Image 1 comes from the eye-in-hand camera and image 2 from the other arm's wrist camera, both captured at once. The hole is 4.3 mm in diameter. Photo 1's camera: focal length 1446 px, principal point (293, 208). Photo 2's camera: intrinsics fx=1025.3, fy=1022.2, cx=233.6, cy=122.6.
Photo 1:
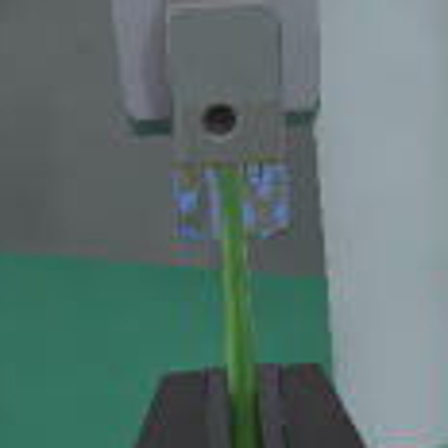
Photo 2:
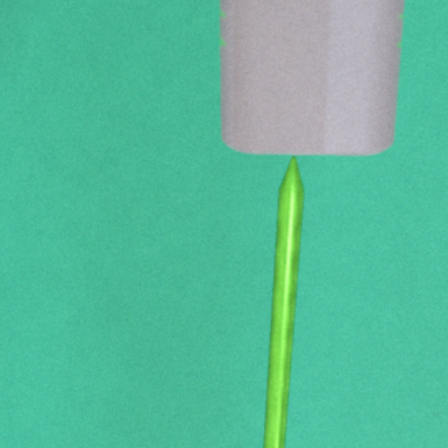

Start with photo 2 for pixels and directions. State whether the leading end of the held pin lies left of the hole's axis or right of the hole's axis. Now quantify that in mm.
Right, 0.3 mm

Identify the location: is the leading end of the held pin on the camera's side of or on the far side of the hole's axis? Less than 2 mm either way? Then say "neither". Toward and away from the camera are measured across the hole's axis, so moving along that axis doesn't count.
Far side

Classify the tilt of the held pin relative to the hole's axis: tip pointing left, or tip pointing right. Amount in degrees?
Right, 2°

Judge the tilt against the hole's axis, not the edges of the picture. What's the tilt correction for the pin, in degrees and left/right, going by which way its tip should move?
2° left

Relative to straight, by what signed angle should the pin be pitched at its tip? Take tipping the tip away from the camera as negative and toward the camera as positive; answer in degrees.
-3°

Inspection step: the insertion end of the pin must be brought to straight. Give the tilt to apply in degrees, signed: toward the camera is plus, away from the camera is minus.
-3°
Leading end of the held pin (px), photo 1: (228, 167)
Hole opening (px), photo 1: (220, 122)
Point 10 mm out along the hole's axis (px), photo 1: (224, 145)
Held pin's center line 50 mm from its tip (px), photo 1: (241, 363)
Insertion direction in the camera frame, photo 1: [-0.10, -0.36, 0.93]
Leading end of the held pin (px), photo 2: (293, 156)
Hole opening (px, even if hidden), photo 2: (292, 77)
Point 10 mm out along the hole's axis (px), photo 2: (290, 164)
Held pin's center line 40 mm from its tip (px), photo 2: (275, 421)
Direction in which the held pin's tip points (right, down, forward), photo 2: [0.03, -0.86, -0.50]
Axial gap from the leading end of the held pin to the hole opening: 10.7 mm
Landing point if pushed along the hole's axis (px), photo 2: (296, 66)
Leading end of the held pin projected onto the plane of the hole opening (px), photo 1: (224, 141)

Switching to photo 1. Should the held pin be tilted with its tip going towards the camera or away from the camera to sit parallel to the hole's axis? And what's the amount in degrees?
Away, 3°

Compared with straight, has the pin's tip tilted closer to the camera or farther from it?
Closer to the camera.
